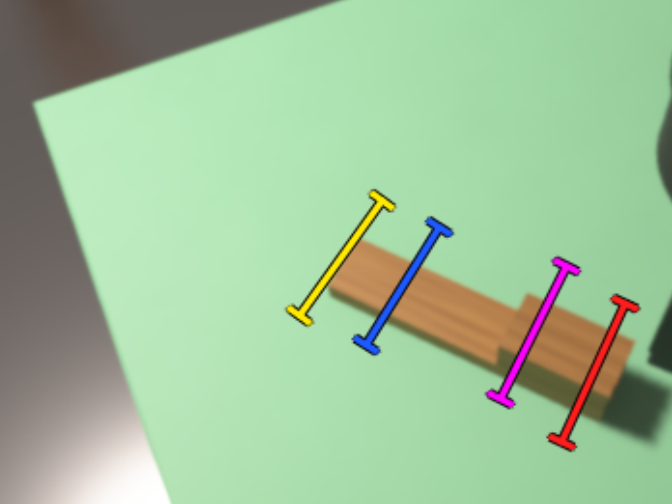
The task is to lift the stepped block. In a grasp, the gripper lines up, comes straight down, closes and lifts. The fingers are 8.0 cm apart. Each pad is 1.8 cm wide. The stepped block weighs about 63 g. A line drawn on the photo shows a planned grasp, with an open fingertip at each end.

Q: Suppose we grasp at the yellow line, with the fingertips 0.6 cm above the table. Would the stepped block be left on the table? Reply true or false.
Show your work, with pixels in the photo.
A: Open fingertips: (299, 315) and (382, 200)
Way in: clear.
The fingers overlap it by 0.7 cm from their tips.
Width at the pads: 3.1 cm
Once gripped, the pads press on it head-on.
Weight: about 63 g
Center of mass: (509, 337), 9.4 cm horizontally from the middle of where it's gripped
The pads can hold that.
Answer: false
